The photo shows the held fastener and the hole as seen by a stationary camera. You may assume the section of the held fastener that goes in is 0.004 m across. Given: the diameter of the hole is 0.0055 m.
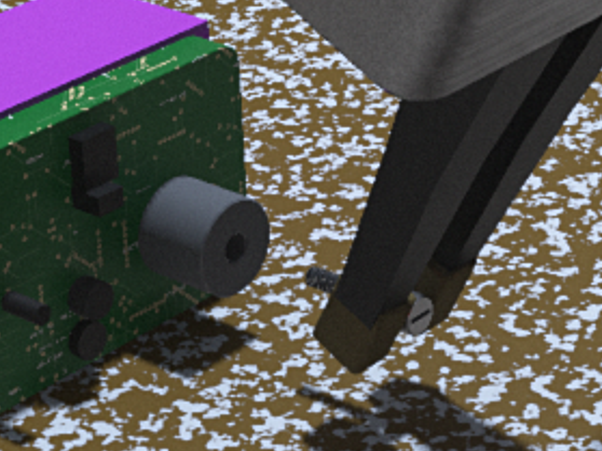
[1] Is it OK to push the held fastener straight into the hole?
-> Yes. It's lined up and straight, so guide it straight in.
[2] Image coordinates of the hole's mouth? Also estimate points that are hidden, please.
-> (236, 248)
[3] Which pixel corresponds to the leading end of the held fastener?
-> (311, 275)
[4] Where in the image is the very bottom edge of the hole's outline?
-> (231, 262)
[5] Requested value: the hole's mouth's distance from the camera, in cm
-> 44.3 cm
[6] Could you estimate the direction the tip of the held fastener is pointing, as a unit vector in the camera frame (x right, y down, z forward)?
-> [-0.76, -0.25, 0.61]
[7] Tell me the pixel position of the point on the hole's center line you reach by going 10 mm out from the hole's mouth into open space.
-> (276, 263)
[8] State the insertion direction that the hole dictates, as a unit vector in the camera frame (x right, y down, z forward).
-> [-0.76, -0.25, 0.60]
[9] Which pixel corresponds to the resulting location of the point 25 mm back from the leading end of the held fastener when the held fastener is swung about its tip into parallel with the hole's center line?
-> (418, 315)
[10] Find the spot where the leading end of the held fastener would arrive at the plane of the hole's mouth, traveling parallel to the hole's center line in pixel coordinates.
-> (236, 248)
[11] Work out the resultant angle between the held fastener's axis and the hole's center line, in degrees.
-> 0°
